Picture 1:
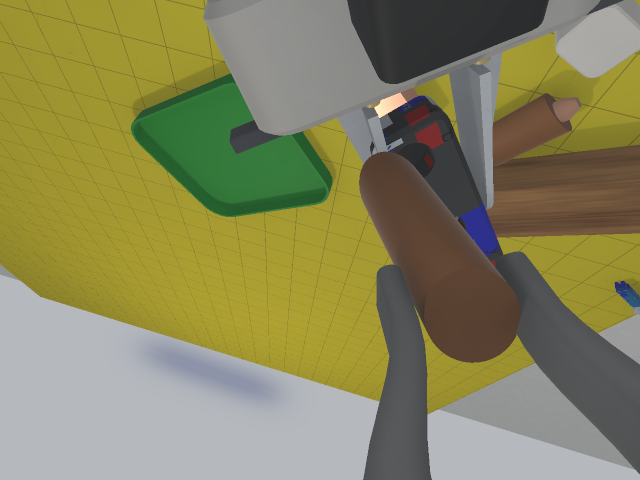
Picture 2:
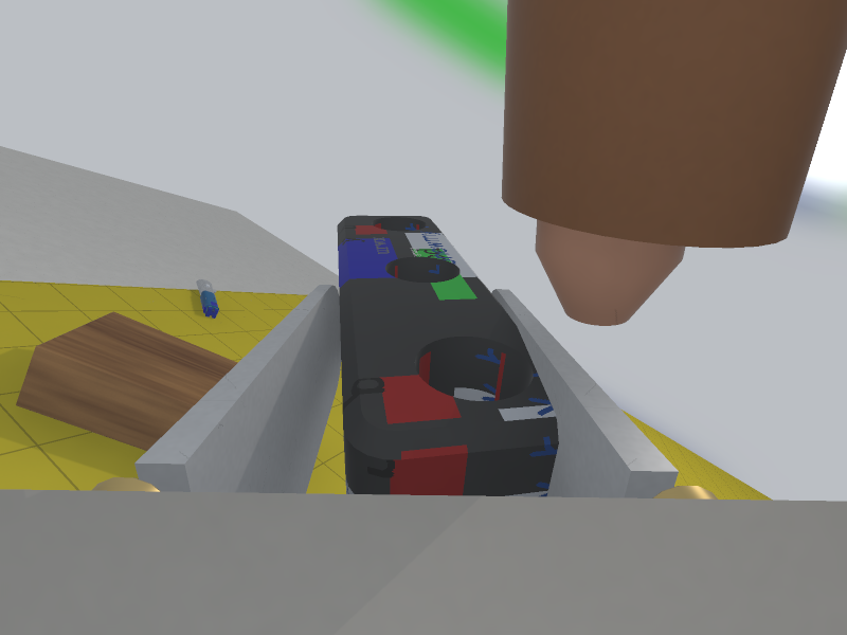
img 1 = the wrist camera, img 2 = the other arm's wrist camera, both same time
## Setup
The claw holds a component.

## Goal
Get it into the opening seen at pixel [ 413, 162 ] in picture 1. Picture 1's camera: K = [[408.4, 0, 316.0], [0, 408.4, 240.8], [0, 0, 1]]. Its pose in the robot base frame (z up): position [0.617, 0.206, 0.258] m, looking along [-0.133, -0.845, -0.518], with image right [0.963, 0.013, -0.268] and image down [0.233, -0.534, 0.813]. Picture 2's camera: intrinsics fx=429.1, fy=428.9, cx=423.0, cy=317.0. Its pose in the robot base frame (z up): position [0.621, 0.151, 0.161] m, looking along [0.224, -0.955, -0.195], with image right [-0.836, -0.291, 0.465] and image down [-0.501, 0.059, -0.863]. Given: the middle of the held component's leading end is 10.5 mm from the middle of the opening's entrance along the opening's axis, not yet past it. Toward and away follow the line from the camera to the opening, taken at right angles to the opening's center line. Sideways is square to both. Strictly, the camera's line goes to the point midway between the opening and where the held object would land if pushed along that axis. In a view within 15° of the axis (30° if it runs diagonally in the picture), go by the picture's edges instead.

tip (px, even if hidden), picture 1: (383, 177)
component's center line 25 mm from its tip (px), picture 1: (408, 217)
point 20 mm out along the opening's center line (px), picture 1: (429, 190)
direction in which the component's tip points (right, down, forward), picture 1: [-0.16, -0.59, 0.79]
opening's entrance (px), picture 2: (473, 364)
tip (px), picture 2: (596, 312)
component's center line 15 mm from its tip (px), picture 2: (615, 174)
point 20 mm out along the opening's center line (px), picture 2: (490, 214)
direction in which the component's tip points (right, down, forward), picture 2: [0.05, 0.91, 0.42]
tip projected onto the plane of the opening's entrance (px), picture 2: (577, 388)
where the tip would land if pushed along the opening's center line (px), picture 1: (377, 164)

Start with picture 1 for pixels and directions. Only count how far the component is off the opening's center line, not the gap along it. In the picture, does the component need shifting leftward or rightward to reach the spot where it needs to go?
It needs shifting rightward.
